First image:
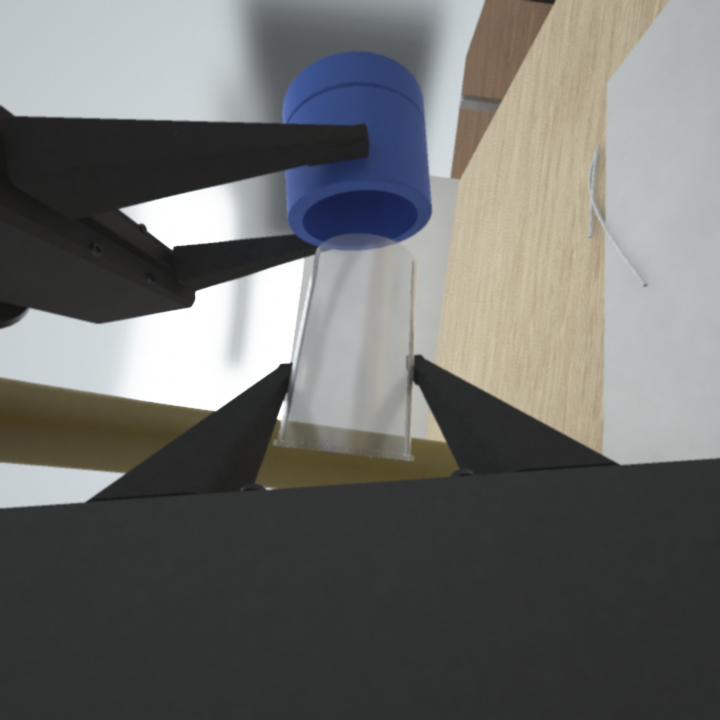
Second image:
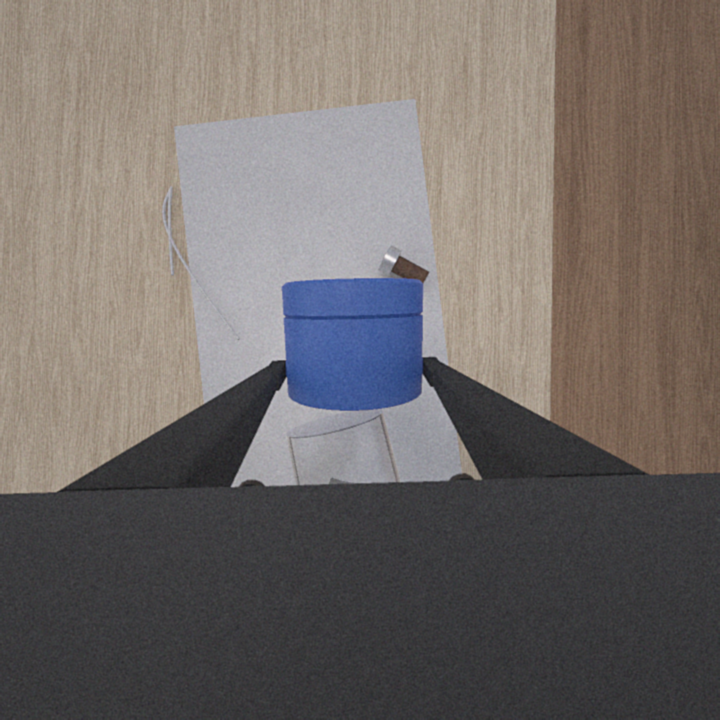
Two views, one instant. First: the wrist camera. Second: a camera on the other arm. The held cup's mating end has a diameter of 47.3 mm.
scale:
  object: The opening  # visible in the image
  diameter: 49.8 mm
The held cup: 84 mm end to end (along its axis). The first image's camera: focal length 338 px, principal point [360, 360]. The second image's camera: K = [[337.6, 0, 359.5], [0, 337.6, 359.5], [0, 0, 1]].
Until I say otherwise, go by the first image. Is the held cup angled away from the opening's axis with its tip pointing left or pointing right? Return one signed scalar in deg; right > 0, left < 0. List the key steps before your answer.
Tip at [365, 266]
50 mm back along its center line: [353, 370]
If it were straight, that would be at [372, 374]
The difference has a component of 18.5 px left
At about 2.29 px/mm, that's 18.5 / 2.29 = 8.1 mm
Its tail end leans asin(8.1 / 50) = 9° that way, so its tip points right
Final answer: 9
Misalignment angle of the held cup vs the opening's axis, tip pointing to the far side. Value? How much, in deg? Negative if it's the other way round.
12
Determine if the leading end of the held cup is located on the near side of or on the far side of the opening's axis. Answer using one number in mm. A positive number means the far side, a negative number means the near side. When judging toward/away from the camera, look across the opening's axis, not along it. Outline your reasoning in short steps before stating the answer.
The first image: tip at [365, 266], opening at [360, 222]
The second image: tip at [334, 421], opening at [355, 390]
Let g be the gap along the axis, d the offset away from the first image's camera, and s the offset to the right in the first image
s ≈ 1.3 mm
In the first image it looks 18.7 mm out along the axis: 0.9 g + 0.44 d = 18.7
In the second image it looks -10.1 mm across the axis (right is positive): -1.0 d + 0.06 s = -10.1
Solving: g = 15.8 mm, d = 10.2 mm
Final answer: 10.2
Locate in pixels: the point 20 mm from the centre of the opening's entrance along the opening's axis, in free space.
[363, 267]
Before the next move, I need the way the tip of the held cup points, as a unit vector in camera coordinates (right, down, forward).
[0.11, -0.96, 0.27]
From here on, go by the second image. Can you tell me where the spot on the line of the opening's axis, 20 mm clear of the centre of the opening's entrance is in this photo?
[356, 430]
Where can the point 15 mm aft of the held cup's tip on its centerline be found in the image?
[341, 451]
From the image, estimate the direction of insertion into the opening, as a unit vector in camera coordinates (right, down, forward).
[-0.02, -0.98, -0.17]
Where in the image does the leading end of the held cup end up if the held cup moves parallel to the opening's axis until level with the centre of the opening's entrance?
[333, 389]
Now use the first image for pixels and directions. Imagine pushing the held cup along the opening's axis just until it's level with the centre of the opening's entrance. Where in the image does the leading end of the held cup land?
[363, 233]
